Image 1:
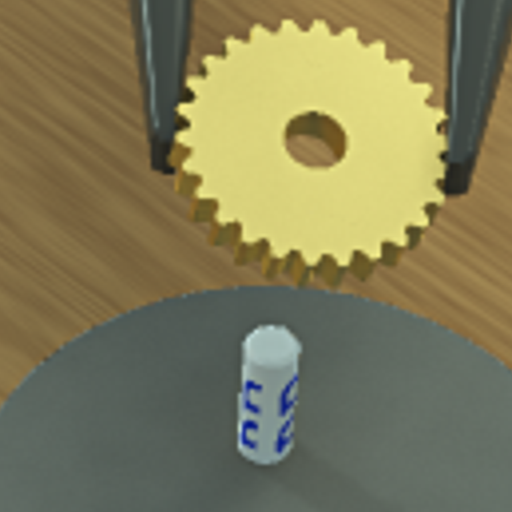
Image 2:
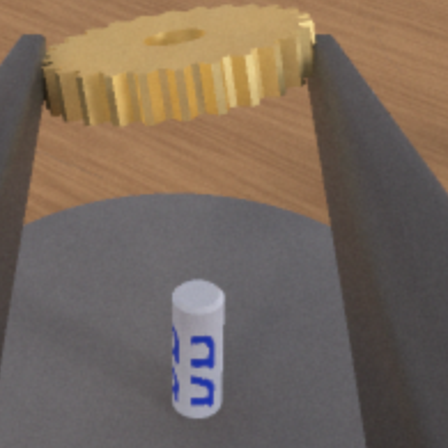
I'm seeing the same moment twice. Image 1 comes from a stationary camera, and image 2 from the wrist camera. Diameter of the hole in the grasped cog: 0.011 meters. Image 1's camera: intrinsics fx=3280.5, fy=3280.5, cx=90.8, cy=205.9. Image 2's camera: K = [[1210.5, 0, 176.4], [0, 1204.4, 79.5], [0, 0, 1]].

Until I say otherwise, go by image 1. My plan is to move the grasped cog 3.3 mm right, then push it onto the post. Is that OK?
No. That move goes the wrong way. Swing the grasped cog's top 9° left and 15° farther from the camera, pivoting on its lower end. Move the grasped cog 3.3 mm left. Then guide it straight on.
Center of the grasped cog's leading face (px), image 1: [305, 163]
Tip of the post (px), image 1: [272, 343]
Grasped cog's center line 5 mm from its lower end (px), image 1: [311, 149]
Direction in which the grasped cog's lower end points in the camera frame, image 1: [-0.14, 0.47, 0.87]
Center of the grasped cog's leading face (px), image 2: [181, 83]
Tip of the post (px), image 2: [198, 293]
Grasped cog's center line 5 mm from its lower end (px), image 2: [177, 55]
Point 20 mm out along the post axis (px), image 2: [199, 208]
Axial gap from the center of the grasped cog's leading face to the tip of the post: 46.3 mm
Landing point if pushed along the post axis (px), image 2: [181, 292]
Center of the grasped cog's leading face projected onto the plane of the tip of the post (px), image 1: [290, 346]
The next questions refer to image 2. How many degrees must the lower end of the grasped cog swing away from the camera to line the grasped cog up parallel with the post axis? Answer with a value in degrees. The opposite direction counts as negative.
15
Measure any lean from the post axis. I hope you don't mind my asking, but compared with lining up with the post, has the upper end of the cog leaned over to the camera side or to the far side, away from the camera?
Far side
